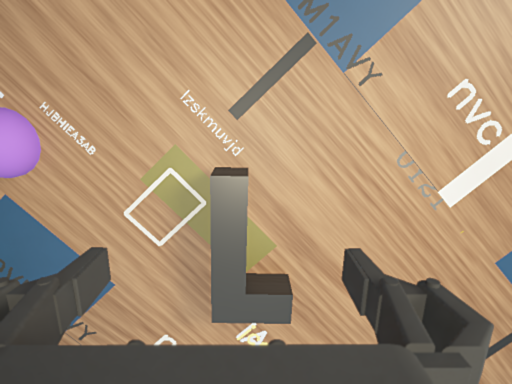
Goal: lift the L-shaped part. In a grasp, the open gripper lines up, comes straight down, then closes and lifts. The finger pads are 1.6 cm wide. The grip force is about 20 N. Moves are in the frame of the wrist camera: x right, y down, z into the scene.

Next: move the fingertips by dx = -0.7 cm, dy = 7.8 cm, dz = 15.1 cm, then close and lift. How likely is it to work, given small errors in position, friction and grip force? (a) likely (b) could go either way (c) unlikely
b

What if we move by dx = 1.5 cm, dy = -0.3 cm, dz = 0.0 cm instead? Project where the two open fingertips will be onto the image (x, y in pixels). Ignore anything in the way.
(142, 257) and (375, 258)

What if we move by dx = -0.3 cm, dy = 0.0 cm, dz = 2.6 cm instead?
(125, 252) and (323, 253)

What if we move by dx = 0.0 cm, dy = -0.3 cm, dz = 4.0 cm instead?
(141, 242) and (324, 242)

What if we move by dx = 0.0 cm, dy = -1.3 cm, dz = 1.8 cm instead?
(125, 230) and (333, 231)

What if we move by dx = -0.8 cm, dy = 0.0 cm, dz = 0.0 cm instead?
(92, 263) and (325, 264)

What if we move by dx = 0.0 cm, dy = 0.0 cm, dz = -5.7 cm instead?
(14, 309) and (397, 309)
